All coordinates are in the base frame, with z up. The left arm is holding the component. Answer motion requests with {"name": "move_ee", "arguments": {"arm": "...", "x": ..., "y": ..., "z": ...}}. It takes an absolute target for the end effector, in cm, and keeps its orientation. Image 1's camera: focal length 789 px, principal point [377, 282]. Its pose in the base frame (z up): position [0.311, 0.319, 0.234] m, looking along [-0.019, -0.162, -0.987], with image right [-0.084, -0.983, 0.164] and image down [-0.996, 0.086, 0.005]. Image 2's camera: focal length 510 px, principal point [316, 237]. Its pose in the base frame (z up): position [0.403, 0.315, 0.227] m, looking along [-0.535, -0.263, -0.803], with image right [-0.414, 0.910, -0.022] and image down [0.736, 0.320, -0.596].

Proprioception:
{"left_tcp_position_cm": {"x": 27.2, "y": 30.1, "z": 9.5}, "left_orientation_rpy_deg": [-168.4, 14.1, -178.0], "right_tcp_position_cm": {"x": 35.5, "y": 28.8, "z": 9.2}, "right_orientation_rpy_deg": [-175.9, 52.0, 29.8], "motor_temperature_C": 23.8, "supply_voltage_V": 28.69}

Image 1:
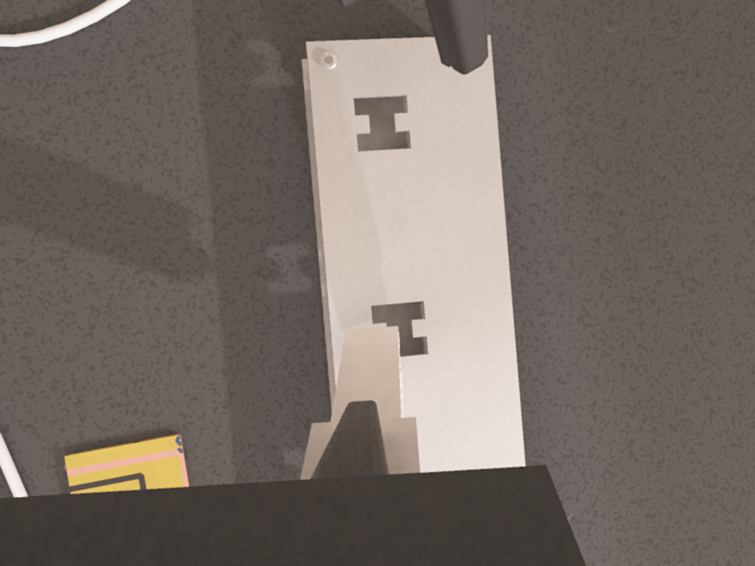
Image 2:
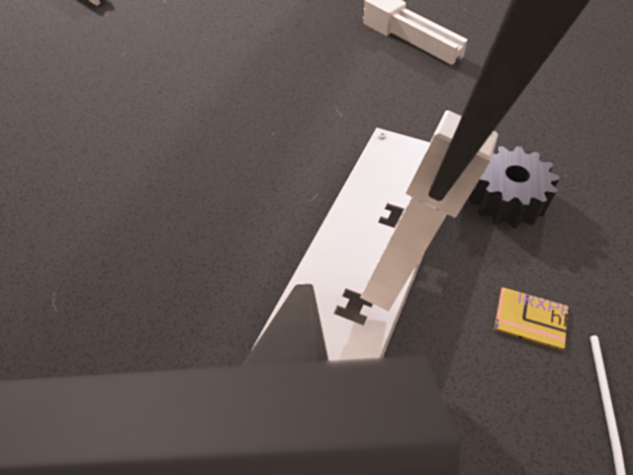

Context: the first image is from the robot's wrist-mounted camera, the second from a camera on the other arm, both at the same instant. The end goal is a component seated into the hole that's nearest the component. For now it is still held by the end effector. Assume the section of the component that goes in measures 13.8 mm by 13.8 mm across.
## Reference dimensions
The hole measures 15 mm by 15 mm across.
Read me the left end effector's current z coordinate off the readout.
9.5 cm
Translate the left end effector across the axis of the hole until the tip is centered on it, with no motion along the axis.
{"name": "move_ee", "arguments": {"arm": "left", "x": 27.6, "y": 29.2, "z": 9.5}}
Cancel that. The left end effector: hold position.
{"name": "move_ee", "arguments": {"arm": "left", "x": 27.2, "y": 30.1, "z": 9.5}}
